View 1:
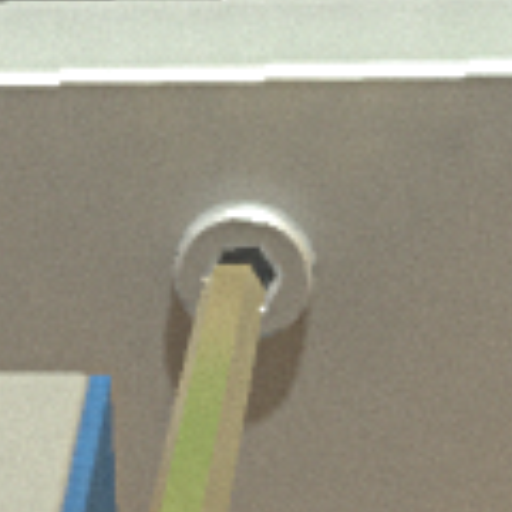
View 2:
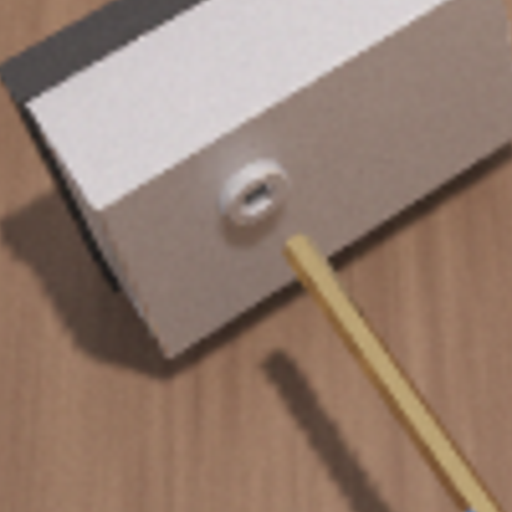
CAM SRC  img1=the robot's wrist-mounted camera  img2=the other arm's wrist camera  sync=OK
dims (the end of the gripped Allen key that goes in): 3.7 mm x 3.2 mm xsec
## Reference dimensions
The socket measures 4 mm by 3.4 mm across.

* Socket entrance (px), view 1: (243, 277)
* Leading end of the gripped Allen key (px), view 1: (233, 290)
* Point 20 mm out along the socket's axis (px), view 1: (226, 398)
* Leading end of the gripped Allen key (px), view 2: (294, 244)
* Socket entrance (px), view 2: (258, 199)
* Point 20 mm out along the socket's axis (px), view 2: (345, 321)
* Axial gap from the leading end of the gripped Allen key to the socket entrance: 9.6 mm
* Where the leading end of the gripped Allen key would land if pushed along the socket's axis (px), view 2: (254, 187)
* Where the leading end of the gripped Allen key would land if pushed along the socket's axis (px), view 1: (241, 236)
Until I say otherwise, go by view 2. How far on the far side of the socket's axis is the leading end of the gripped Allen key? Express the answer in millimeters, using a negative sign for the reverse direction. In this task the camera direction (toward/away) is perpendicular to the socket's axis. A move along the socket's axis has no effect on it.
-2.6
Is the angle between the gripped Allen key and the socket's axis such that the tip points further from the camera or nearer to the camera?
Further
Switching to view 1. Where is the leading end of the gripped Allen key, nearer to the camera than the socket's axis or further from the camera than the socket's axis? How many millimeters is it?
Nearer, 2.6 mm
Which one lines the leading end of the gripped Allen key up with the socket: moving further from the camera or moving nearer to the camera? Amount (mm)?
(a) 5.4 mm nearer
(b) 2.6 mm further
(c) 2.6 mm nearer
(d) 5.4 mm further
b
